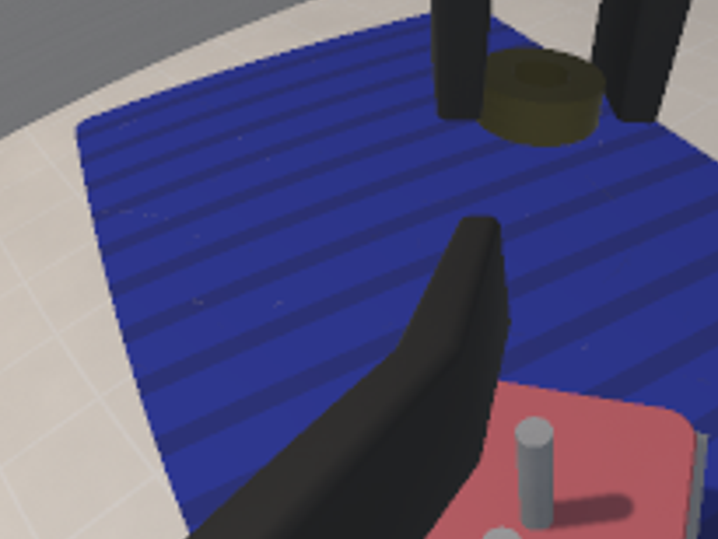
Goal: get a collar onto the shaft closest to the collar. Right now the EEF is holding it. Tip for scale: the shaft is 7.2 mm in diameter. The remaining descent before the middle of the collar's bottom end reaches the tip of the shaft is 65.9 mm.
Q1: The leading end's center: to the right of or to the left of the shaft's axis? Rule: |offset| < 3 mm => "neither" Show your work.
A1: Leading end at (535, 115), shaft at (534, 431)
Gap along the axis ≈ 65.9 mm
Pushed straight on, it lands at (536, 422)
Its miss has a component of 2.7 px right
Scale that way ≈ 5.24 px/mm
Offset = 2.7 / 5.24 = 0.5 mm
Answer: neither
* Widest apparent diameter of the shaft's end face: 38 px
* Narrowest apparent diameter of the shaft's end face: 29 px
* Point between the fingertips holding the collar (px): (539, 87)
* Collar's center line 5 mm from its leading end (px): (539, 83)
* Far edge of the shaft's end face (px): (533, 417)
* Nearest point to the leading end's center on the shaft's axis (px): (531, 124)
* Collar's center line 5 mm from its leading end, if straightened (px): (536, 83)
